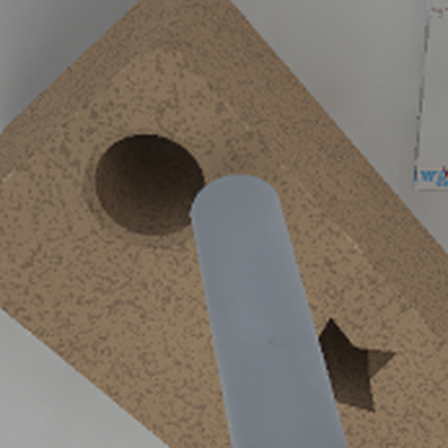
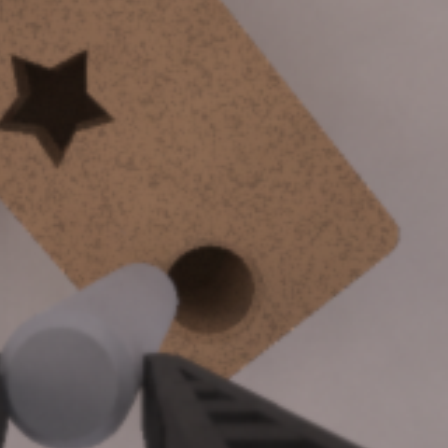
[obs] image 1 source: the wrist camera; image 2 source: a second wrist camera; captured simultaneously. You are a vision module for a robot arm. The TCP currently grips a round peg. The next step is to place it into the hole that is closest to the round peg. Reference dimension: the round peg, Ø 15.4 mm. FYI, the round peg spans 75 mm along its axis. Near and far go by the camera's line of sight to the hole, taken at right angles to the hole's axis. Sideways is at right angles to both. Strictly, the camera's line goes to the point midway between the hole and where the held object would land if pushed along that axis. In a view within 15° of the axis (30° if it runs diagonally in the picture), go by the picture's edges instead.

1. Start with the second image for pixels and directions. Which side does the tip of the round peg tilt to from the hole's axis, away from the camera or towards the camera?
Away
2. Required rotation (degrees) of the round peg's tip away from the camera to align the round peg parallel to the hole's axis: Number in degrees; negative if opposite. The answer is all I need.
-13
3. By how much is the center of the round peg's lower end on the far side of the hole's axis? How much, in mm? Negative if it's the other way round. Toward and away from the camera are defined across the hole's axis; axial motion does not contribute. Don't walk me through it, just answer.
-6
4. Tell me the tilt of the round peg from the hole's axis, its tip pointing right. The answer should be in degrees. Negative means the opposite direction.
+6
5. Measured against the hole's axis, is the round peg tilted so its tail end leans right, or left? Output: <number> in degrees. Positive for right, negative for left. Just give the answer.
-6
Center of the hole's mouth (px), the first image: (149, 191)
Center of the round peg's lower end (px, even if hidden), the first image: (234, 206)
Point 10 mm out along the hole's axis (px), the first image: (142, 218)
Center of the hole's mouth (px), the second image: (210, 292)
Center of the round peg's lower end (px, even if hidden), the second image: (140, 300)
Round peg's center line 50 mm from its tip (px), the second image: (100, 342)
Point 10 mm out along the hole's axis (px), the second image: (218, 306)
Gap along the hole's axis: 6 mm
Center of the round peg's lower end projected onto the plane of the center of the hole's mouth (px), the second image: (138, 292)
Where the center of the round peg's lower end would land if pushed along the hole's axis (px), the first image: (236, 191)
